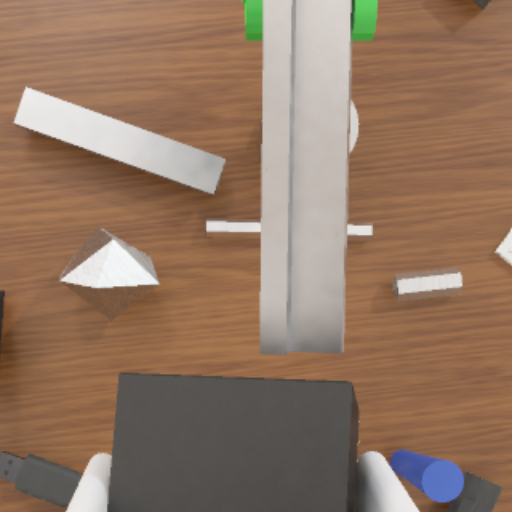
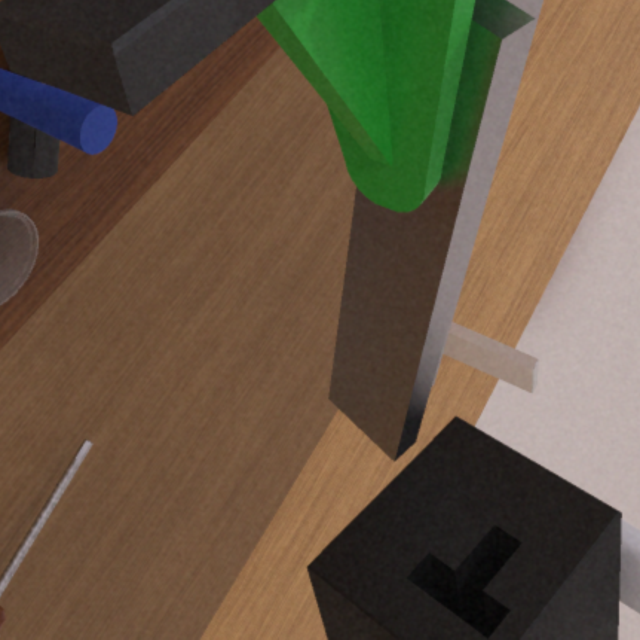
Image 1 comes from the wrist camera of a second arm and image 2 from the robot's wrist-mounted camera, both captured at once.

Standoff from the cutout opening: 13.2 mm
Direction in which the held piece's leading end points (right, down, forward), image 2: [-0.11, 0.67, 0.73]
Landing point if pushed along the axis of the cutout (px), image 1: (301, 409)
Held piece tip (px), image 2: (392, 401)
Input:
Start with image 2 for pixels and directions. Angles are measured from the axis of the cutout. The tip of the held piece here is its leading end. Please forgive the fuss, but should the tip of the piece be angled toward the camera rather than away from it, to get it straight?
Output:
Yes
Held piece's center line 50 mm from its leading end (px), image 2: (432, 229)
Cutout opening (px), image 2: (478, 569)
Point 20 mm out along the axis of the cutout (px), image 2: (469, 495)
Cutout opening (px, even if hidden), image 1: (227, 387)
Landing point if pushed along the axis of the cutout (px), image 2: (401, 448)
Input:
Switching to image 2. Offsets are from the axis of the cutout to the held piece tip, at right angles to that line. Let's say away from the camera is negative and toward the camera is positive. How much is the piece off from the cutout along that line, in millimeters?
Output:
-27.8 mm
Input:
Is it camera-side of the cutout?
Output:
No.
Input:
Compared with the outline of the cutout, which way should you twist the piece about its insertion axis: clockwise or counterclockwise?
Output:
Twist it counterclockwise.
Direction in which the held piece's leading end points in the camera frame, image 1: [-0.01, 0.98, 0.18]
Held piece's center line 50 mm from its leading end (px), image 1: (309, 116)
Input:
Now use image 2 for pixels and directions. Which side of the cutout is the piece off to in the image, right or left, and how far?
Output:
Left, 10.5 mm
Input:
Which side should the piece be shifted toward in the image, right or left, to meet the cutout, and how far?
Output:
Right, 10.5 mm
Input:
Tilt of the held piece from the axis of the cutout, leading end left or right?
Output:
Left
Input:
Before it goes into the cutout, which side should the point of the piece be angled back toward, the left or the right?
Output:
It should be angled back toward the right.
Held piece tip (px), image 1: (304, 350)
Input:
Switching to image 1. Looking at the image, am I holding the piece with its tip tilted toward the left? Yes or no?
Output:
No
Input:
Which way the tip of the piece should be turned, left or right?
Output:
It should be turned to the left.
